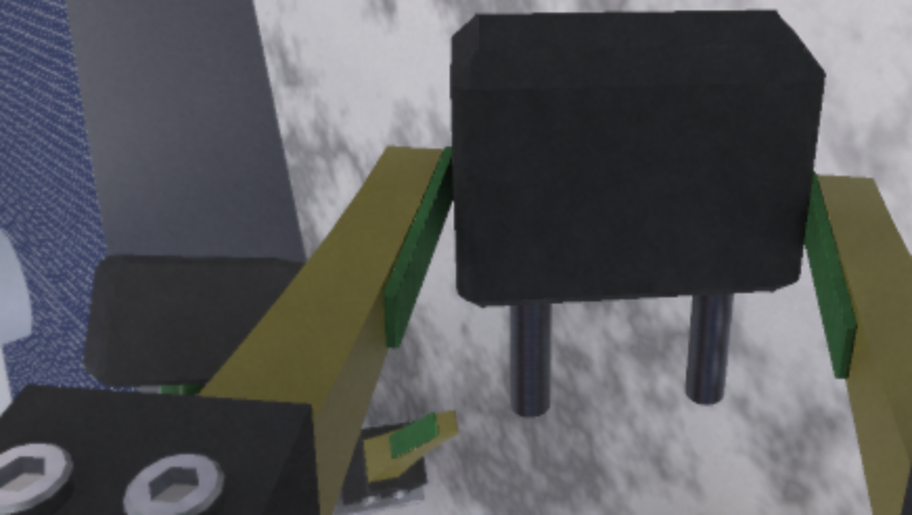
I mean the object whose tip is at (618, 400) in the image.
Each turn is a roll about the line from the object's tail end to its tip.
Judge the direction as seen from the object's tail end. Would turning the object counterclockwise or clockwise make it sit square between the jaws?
clockwise

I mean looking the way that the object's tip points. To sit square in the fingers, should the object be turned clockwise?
yes

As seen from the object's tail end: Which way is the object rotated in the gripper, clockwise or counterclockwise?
counterclockwise

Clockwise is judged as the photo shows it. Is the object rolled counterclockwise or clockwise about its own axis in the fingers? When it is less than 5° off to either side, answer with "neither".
counterclockwise

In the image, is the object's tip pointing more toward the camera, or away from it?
away
